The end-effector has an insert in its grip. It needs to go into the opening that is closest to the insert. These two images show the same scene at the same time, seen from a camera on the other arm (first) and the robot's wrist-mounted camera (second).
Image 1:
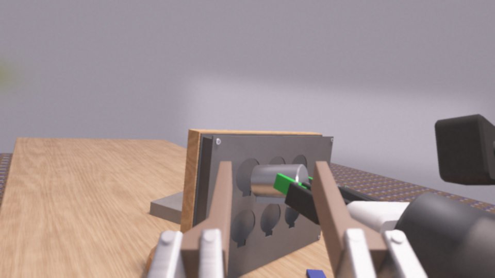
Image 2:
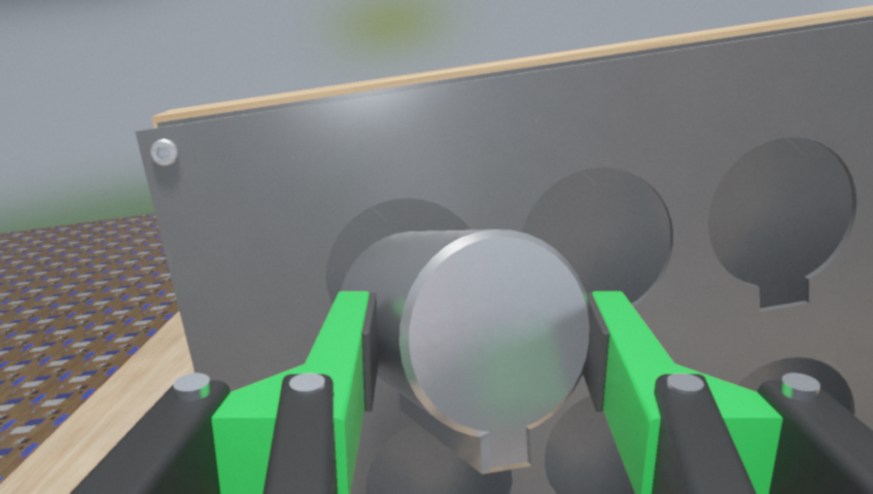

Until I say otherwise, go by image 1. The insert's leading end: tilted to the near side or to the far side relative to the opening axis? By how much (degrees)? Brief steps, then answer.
If it were straight, the insert would be seen about 50° from end-on
It's seen about 62° from end-on
Its rear end leans 62 - 50 = 12° to the far side, so its leading end points to the near side
=> 12° to the near side

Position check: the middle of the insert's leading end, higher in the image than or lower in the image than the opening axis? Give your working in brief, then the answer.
Leading end at [257, 181], opening at [248, 175]
Gap along the axis ≈ 13.7 mm
Pushed straight in, it lands at [248, 177]
Its miss has a component of 2.7 px toward the bottom of the picture
Scale that way ≈ 0.91 px/mm
Offset = 2.7 / 0.91 = 3.0 mm
=> lower

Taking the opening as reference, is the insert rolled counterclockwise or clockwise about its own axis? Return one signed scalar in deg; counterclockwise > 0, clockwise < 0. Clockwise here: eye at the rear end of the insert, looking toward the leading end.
-8

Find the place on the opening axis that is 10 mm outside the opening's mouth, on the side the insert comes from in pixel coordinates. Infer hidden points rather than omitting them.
[255, 177]

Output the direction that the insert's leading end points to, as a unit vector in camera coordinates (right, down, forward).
[-0.86, 0.07, 0.50]

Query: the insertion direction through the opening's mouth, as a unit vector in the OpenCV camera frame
[-0.70, -0.14, 0.70]

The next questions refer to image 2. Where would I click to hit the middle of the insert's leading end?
[411, 307]

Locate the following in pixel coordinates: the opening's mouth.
[406, 276]

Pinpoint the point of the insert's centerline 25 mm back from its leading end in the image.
[448, 318]

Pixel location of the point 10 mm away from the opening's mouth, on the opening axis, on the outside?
[409, 289]

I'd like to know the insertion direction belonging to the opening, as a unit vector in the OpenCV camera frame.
[-0.10, -0.26, 0.96]

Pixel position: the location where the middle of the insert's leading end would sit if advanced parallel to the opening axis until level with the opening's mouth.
[408, 288]
